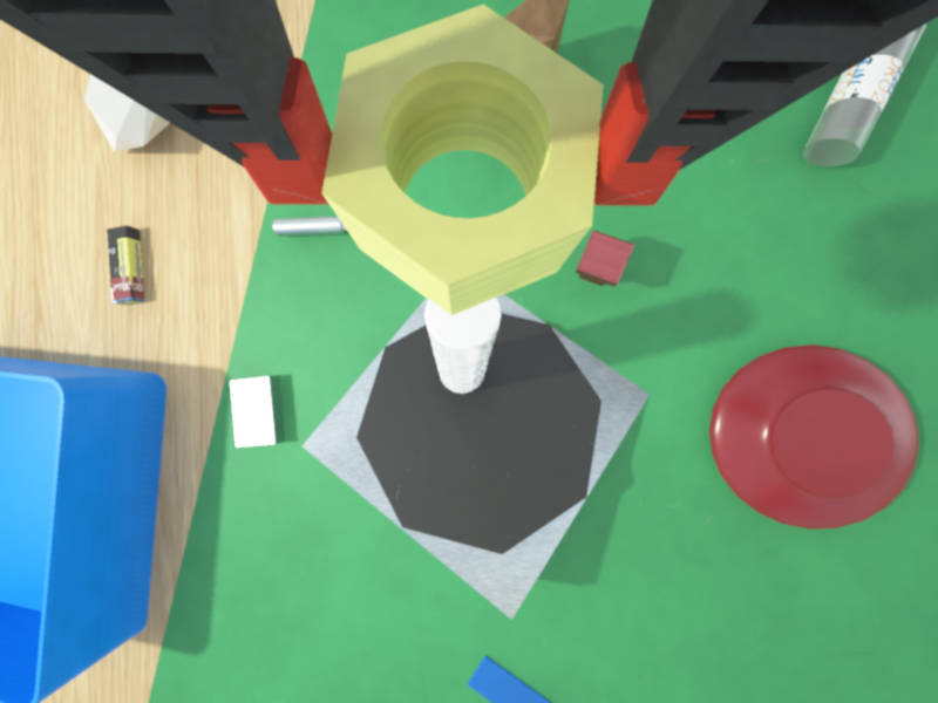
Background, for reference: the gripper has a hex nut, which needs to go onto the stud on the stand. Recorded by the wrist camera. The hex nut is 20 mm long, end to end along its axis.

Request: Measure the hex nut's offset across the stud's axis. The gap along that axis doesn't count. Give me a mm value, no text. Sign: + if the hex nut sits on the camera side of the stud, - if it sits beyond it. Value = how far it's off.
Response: -5.3
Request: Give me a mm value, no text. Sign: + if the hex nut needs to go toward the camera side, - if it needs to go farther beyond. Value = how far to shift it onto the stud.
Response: 5.3
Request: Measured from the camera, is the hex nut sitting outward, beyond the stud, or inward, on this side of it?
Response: Outward
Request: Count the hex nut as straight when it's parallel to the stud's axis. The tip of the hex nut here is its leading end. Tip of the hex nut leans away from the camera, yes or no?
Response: Yes
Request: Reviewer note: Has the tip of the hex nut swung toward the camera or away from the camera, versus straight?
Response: The tip has swung 8° away from the camera.
